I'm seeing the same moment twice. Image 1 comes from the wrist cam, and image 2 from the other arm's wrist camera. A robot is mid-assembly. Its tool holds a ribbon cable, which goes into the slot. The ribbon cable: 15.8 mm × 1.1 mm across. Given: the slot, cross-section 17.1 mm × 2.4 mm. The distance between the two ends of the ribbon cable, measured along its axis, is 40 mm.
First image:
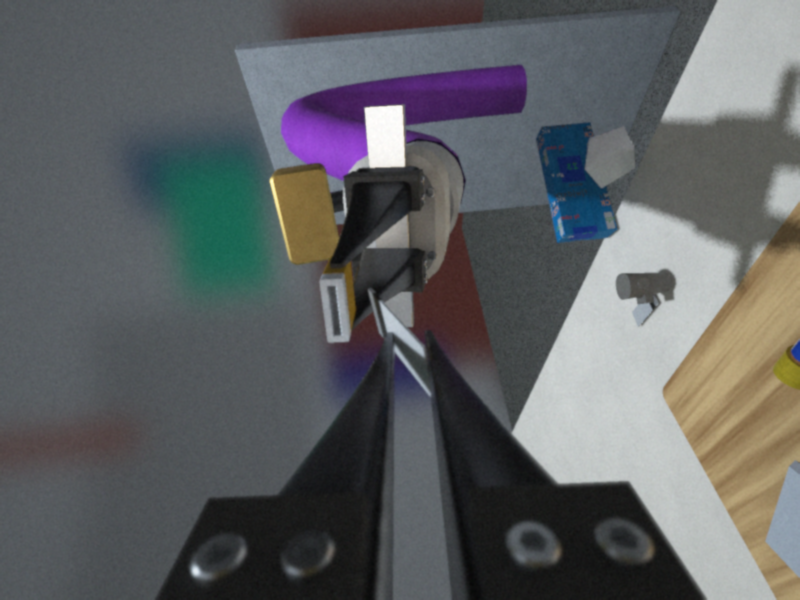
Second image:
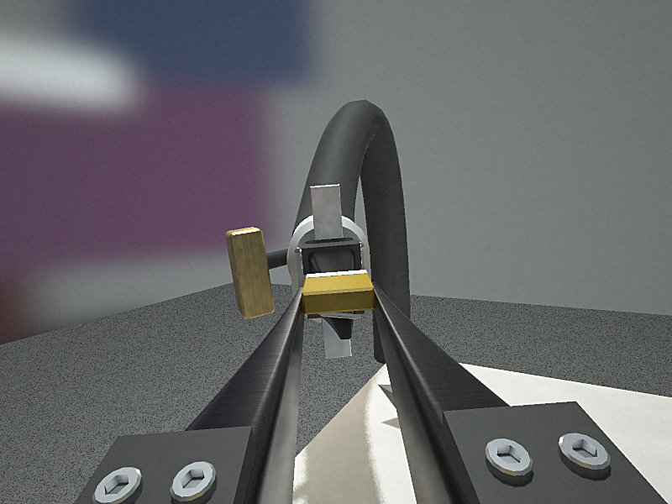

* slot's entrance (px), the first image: (334, 311)
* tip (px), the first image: (375, 310)
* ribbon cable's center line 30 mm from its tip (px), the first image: (413, 355)
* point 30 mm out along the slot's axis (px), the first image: (318, 363)
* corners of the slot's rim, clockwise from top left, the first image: (327, 286), (335, 286), (341, 335), (333, 335)
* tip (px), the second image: (339, 314)
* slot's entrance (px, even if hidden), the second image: (337, 281)
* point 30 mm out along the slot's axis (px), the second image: (335, 264)
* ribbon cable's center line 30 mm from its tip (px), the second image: (339, 316)
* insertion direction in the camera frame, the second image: [0.02, 0.17, -0.99]
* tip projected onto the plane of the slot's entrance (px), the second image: (339, 315)
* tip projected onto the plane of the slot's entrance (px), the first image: (375, 309)
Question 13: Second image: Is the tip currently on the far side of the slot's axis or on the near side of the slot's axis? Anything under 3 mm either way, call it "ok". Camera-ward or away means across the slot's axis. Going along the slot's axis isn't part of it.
far side
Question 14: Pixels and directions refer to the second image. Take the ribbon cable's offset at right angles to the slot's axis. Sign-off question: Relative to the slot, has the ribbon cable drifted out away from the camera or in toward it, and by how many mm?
Out away from the camera, 12.8 mm
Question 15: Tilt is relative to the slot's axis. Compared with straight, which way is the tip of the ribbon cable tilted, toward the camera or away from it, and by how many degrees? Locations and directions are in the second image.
Toward the camera, 21°
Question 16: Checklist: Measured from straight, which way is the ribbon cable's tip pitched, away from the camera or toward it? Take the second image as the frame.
The tip is pitched 21° toward the camera.
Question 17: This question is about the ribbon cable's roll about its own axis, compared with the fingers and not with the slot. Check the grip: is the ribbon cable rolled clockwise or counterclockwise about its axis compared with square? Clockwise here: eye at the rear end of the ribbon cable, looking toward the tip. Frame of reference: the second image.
counterclockwise
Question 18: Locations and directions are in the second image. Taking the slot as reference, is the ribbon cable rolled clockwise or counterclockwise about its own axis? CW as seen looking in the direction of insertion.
counterclockwise
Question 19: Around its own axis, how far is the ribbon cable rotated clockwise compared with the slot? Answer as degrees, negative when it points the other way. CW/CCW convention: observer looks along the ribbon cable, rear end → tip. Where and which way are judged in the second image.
-9
